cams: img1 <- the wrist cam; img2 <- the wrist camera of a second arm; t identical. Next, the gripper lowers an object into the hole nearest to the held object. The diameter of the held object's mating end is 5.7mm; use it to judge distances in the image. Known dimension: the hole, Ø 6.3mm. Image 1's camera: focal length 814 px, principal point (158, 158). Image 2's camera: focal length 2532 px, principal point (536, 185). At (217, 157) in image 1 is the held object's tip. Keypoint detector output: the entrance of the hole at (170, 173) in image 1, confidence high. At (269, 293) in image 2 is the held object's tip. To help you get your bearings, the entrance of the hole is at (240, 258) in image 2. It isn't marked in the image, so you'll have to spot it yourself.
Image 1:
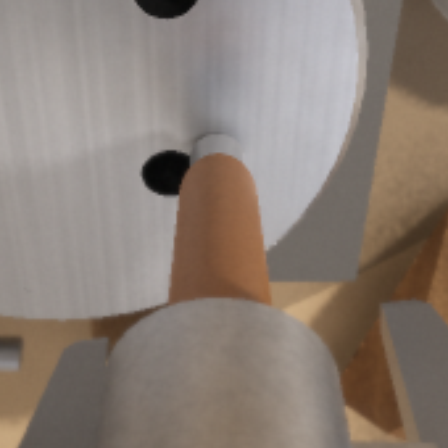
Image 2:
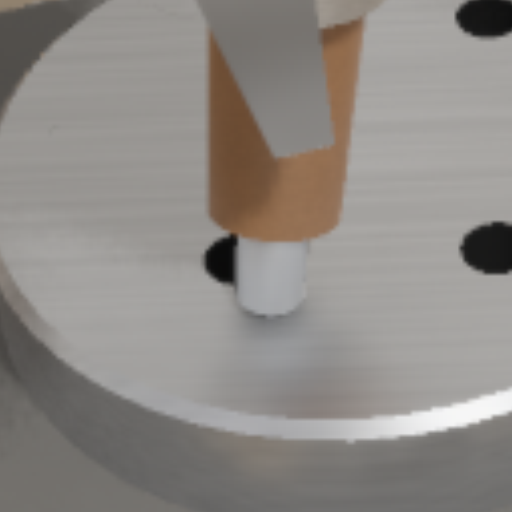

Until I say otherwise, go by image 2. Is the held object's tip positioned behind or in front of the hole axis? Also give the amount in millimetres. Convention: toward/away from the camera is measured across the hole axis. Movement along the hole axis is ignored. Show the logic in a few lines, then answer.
Image 2: tip at (269, 293), hole at (240, 258)
Image 1: tip at (217, 157), hole at (170, 173)
Let g be the gap along the axis, d the offset away from image 2's camera, and s the offset to the right in image 2
s ≈ 1.9 mm
In image 2 it looks -3.1 mm out along the axis: 0.72 g + 0.7 d = -3.1
In image 1 it looks 4.9 mm across the axis (right is positive): -0.99 d - 0.15 s = 4.9
Solving: g = 0.8 mm, d = -5.2 mm
So: 5.2 mm in front
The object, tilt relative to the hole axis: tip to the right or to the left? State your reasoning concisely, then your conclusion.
Tip at (269, 293)
10 mm back along its center line: (275, 200)
If it were straight, that would be at (257, 204)
The difference has a component of 18.1 px to the right
At about 12.7 px/mm, that's 18.1 / 12.7 = 1.4 mm
Its back end leans asin(1.4 / 10) = 8° that way, so its tip points to the left
So: left
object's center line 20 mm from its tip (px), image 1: (218, 274)
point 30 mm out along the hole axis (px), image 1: (173, 413)
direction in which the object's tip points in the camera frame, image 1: [0.06, -0.49, 0.87]
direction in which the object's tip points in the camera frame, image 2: [-0.11, 0.76, 0.64]
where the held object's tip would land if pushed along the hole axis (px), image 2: (270, 299)
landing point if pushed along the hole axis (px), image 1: (217, 152)
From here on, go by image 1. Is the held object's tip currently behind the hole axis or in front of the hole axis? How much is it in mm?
2.5 mm in front
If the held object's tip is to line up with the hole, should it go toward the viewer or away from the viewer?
away
